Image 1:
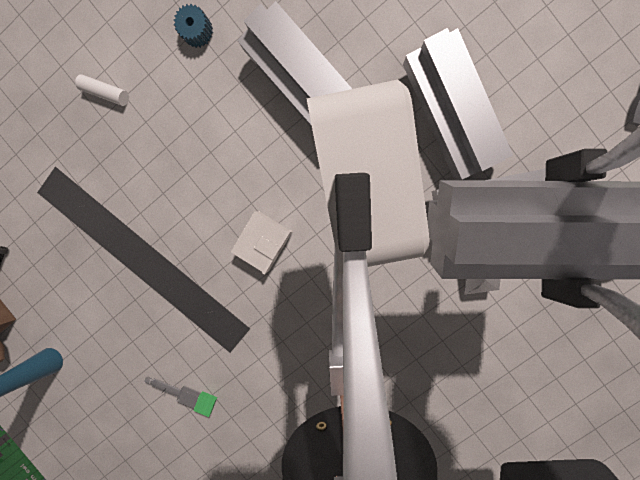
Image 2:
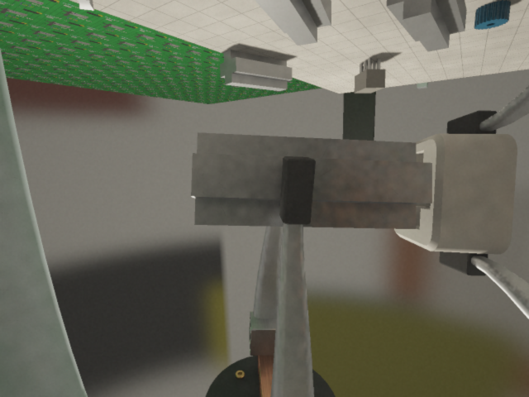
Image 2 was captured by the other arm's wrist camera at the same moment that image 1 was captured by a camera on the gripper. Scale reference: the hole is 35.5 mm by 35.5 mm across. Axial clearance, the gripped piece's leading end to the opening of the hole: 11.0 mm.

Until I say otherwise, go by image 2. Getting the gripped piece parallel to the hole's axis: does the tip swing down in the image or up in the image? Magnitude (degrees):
0 degrees
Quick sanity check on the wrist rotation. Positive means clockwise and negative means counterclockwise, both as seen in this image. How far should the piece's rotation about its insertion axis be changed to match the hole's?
5°
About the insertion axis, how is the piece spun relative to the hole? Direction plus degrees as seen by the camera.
CCW 5°
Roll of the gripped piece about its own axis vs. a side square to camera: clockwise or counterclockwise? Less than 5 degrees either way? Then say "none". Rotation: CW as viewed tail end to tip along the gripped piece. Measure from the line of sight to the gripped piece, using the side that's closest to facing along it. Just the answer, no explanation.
counterclockwise
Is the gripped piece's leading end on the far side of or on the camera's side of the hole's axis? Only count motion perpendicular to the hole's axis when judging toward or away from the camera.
camera's side
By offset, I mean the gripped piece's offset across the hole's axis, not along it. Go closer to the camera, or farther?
Farther.
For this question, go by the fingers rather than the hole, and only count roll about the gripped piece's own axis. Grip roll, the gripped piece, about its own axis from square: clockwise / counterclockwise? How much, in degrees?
counterclockwise, 16 degrees
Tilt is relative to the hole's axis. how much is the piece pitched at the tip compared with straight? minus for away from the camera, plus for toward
-11°
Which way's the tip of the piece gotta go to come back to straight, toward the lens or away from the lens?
Toward
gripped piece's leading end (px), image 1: (440, 229)
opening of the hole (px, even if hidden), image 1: (404, 181)
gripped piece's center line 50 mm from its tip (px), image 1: (575, 229)
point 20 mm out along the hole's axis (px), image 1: (460, 170)
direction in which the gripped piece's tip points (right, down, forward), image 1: [-1.00, 0.00, 0.00]
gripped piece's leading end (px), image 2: (405, 187)
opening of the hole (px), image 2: (414, 190)
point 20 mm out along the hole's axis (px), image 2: (370, 189)
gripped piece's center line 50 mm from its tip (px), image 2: (285, 183)
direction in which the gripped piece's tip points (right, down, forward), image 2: [1.00, 0.03, 0.09]
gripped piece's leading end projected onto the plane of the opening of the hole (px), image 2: (433, 188)
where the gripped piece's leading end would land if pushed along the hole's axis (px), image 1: (411, 234)
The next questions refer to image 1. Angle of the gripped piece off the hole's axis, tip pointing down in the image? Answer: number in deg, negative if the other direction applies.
-11
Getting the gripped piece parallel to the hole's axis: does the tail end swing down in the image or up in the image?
up
